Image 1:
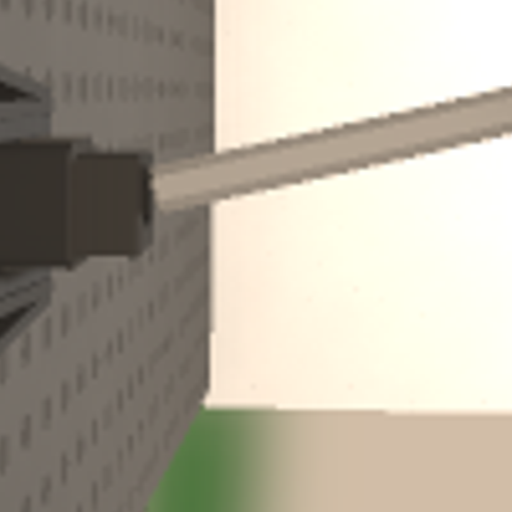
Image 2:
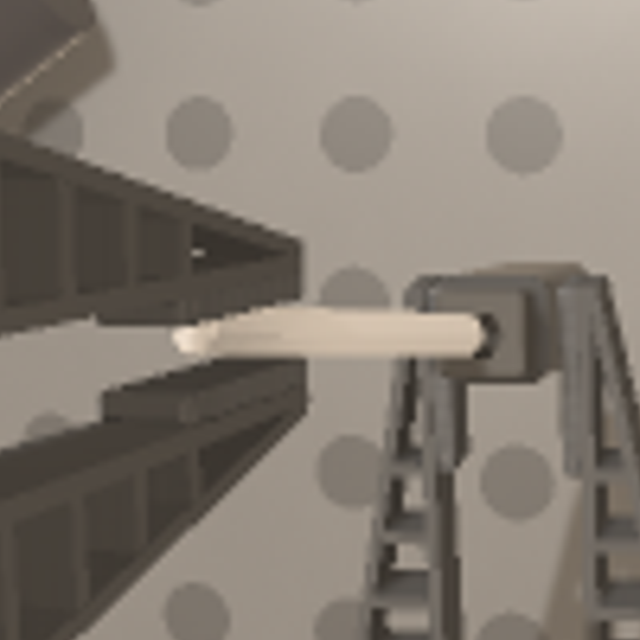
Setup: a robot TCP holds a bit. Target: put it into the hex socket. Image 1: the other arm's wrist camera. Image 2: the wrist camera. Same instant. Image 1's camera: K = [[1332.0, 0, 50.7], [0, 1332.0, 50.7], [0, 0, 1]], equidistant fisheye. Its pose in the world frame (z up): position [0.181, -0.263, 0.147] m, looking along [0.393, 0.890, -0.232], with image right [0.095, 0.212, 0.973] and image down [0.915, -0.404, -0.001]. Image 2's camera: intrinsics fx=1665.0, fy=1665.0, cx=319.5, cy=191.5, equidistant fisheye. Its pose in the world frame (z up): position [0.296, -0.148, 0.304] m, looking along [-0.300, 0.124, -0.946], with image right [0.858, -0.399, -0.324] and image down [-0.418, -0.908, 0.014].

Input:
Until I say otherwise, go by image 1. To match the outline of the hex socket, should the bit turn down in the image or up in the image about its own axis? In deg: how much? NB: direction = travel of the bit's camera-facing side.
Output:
Hard to tell from this view: probably between 12° up and 23° down. I'd look again from closer, or from another side.

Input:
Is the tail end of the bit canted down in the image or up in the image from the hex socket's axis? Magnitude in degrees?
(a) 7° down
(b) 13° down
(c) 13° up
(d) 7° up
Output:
c

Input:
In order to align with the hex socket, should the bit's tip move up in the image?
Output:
No

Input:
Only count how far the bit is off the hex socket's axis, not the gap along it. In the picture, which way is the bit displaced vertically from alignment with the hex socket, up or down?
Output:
Up
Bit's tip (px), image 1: [153, 190]
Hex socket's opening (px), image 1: [148, 202]
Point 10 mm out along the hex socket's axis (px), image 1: [244, 204]
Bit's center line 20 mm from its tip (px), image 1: [344, 148]
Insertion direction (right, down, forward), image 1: [-0.97, 0.00, 0.23]
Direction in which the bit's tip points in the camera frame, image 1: [-0.97, 0.22, 0.13]
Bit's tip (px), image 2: [465, 333]
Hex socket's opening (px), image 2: [478, 334]
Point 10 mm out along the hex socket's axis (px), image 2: [456, 343]
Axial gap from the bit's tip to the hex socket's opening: 1 mm
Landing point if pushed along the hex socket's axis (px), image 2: [467, 333]
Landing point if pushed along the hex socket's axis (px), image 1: [148, 190]
